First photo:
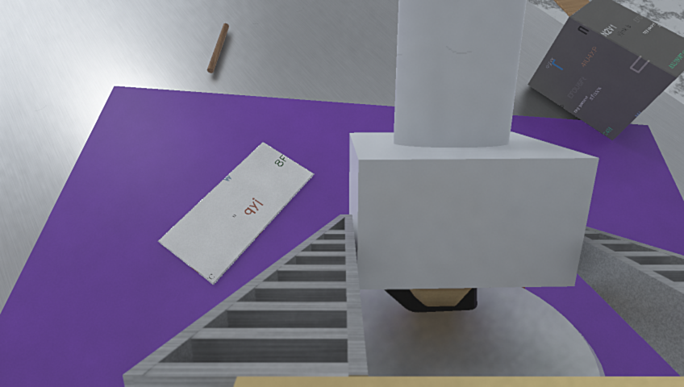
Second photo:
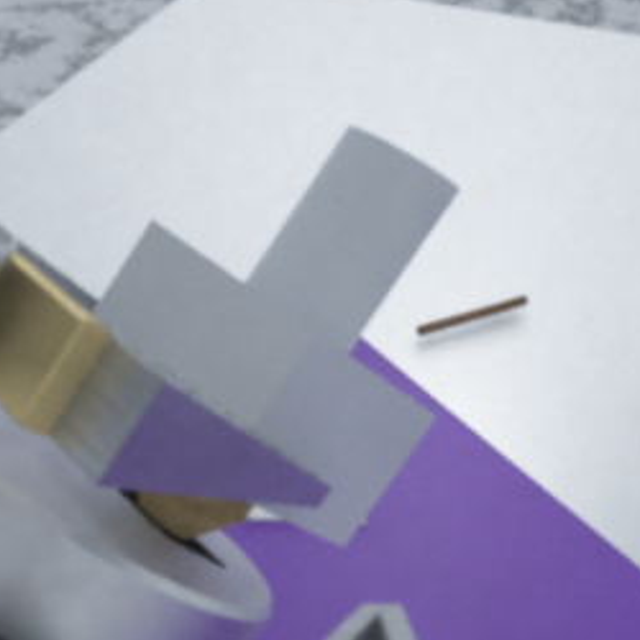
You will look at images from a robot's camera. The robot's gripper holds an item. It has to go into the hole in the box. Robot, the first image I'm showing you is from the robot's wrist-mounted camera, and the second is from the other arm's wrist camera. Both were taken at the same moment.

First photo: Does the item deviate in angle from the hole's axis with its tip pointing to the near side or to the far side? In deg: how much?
0°
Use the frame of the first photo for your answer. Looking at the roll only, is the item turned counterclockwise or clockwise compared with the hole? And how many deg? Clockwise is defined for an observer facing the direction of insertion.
3° clockwise
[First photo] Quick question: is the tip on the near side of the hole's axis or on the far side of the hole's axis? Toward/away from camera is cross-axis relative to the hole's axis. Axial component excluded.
near side
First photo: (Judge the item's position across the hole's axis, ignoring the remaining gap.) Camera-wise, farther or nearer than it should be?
Nearer
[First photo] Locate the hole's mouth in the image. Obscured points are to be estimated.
[435, 296]
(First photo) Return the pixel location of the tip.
[438, 300]
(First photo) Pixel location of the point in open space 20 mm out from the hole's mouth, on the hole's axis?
[440, 243]
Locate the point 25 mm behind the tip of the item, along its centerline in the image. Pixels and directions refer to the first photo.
[443, 230]
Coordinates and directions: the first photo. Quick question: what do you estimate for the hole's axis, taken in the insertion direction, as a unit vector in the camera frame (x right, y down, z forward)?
[0.00, 0.96, 0.29]
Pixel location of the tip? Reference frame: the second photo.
[158, 518]
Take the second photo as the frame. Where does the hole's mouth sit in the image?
[164, 521]
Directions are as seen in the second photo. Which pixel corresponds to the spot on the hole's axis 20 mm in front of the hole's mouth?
[214, 447]
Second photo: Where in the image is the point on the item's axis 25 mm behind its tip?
[221, 425]
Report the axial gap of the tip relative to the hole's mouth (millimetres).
0
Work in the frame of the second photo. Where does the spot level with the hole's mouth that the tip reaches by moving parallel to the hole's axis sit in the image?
[158, 518]
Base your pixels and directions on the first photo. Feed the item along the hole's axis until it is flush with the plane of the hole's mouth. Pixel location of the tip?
[438, 300]
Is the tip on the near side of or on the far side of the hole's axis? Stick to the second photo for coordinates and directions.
near side
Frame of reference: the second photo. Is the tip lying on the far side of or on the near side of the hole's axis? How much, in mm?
2 mm to the near side
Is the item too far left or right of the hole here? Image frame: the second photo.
left
